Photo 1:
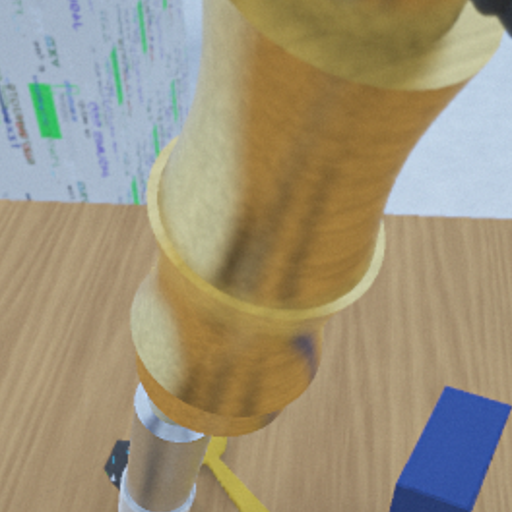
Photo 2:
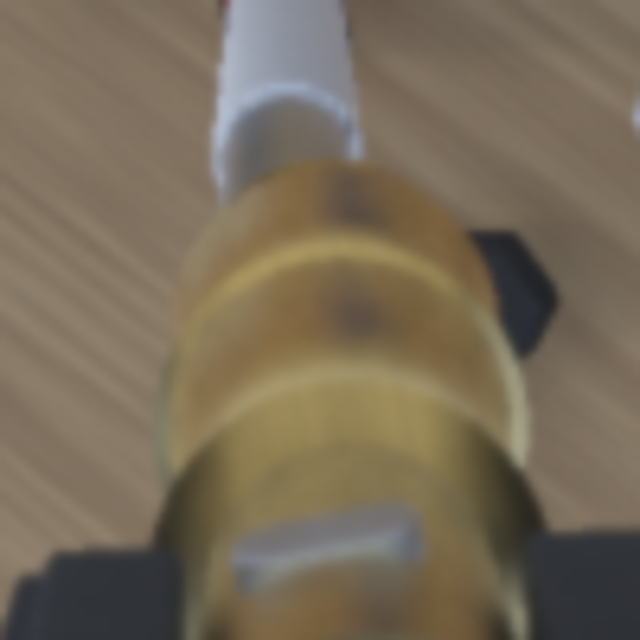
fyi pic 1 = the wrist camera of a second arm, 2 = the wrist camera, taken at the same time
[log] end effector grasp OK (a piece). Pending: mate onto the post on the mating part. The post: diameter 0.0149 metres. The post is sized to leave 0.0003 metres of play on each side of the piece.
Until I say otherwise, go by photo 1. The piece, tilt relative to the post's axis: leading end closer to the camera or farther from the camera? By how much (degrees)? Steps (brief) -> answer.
Leading end at (216, 364)
50 mm back along its center line: (326, 54)
If it were straight, that would be at (311, 57)
The difference has a component of 8.4 px farther from the camera
At about 8.24 px/mm, that's 8.4 / 8.24 = 1.0 mm
Its tail end leans asin(1.0 / 50) = 1° that way, so its leading end points closer to the camera
Answer: closer, 1 degree
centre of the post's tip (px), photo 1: (179, 397)
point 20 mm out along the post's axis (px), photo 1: (194, 331)
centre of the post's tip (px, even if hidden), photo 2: (290, 276)
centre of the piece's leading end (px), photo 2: (331, 298)
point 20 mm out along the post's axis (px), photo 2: (291, 352)
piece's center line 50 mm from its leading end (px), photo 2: (347, 534)
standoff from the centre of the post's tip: 14.9 mm
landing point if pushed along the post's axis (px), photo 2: (327, 244)
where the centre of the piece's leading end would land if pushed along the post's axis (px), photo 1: (202, 410)
